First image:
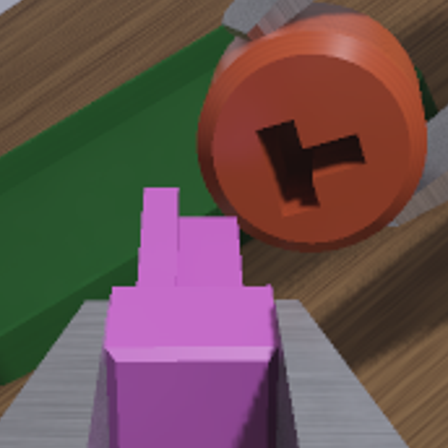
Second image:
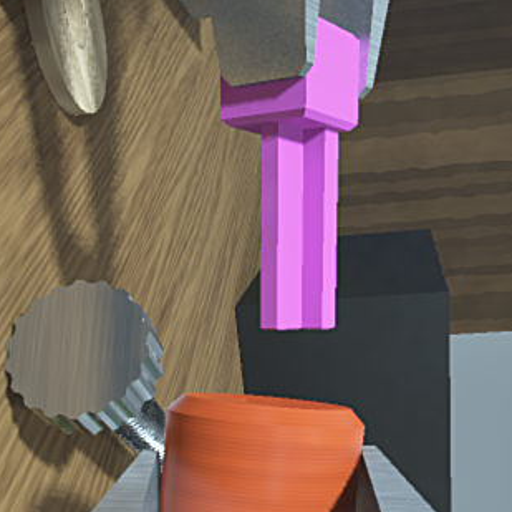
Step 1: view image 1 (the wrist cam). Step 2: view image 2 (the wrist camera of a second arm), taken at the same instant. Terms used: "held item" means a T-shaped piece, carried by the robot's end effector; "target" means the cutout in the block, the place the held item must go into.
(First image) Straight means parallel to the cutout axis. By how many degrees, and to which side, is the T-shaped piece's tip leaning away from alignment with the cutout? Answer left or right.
6 degrees, left
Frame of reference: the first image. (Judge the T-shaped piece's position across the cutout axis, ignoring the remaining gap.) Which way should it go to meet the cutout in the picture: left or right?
Right
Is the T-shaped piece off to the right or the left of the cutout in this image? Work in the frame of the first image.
The left
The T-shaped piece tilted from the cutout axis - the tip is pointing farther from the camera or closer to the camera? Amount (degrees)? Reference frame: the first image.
1° closer
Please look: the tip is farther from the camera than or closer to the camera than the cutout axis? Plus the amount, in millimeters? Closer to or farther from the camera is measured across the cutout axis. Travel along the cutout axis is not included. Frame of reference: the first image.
8 mm farther
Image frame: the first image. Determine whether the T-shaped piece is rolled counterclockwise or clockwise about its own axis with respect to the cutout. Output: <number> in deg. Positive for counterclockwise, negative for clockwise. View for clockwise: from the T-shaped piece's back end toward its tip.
-18
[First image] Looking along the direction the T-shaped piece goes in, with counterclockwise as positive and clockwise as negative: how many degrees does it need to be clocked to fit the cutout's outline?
18°
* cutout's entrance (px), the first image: [315, 161]
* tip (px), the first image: [191, 228]
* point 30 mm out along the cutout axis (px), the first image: [310, 246]
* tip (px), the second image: [288, 328]
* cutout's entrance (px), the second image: [257, 400]
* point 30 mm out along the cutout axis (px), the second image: [275, 202]
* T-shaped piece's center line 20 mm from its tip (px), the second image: [289, 207]
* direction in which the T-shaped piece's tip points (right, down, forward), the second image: [0.00, 0.98, 0.20]
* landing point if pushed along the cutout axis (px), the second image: [281, 397]
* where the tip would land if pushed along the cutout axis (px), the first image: [200, 196]
